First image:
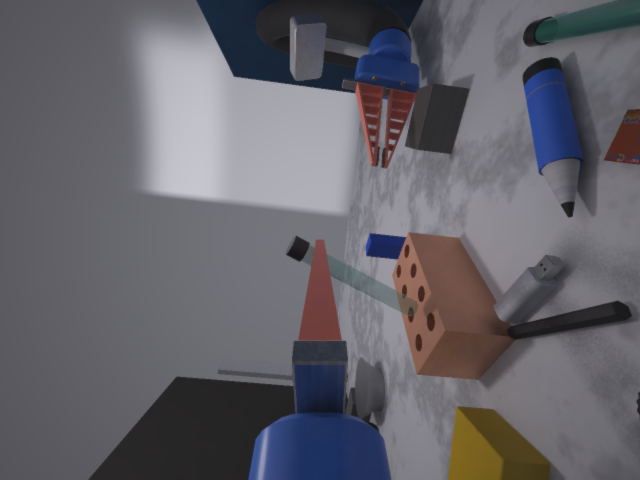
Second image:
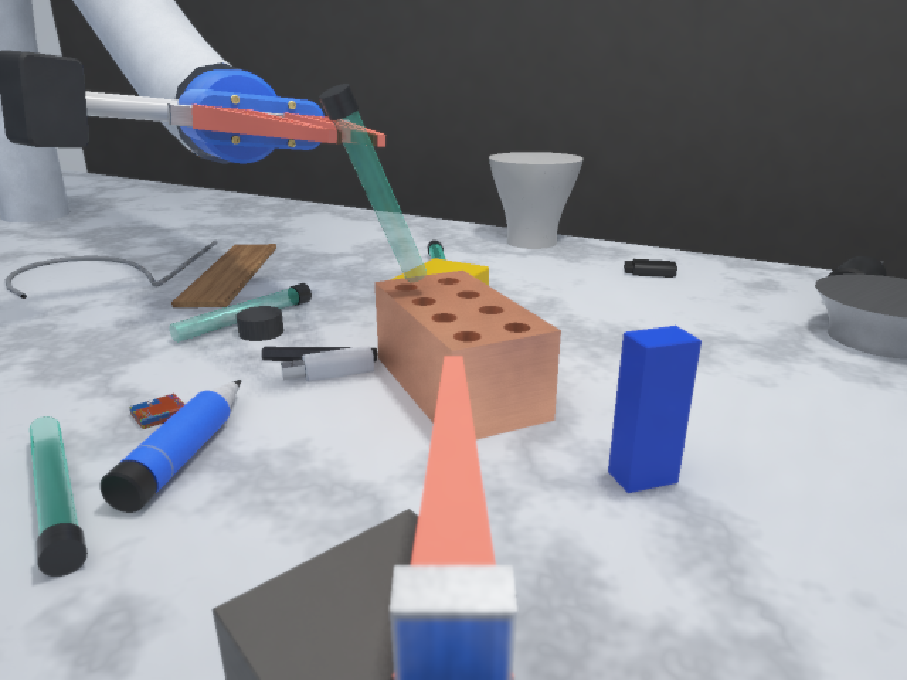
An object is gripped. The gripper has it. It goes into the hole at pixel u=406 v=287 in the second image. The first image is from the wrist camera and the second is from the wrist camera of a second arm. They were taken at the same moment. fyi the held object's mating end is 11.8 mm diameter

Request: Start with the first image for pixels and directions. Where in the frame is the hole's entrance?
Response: (430, 321)
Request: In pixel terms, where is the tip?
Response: (412, 308)
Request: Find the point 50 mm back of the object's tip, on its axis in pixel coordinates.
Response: (355, 278)
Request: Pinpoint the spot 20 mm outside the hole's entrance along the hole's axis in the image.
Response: (402, 319)
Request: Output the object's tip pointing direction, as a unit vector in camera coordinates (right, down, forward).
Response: [0.86, 0.46, 0.22]
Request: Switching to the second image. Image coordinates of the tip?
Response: (416, 276)
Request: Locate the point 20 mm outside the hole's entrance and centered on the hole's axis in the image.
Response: (405, 251)
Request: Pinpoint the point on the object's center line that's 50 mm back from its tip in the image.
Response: (379, 192)
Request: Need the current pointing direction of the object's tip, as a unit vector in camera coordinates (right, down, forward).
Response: [0.33, 0.74, 0.58]
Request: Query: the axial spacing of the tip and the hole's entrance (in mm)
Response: 9.2 mm
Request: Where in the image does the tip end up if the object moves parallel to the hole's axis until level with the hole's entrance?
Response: (417, 293)
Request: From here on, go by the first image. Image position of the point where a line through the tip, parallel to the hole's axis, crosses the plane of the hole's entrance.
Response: (425, 310)
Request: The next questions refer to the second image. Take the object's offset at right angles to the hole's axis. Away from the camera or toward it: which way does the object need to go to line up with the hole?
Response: away
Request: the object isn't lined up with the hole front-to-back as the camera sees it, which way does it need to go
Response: back, away from the camera
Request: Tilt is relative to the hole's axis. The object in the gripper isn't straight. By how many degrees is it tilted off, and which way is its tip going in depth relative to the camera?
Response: 13.7°, tip away from the camera
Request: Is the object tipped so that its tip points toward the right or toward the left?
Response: Its tip points toward the right.
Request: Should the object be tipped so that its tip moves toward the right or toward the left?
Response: Its tip should move toward the left.
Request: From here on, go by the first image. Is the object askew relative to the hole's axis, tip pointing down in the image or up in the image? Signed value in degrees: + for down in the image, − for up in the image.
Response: 18.7
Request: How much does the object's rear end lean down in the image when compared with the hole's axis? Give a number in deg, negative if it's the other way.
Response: -18.7
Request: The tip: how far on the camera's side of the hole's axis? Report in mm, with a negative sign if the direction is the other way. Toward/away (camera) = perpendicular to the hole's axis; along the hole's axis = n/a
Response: -8.8
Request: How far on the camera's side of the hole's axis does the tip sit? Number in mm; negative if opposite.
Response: -8.8
